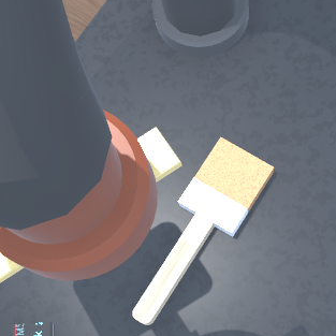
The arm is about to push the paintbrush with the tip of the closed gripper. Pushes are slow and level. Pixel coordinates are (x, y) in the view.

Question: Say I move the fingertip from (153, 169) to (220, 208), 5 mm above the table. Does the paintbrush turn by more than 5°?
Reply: Yes
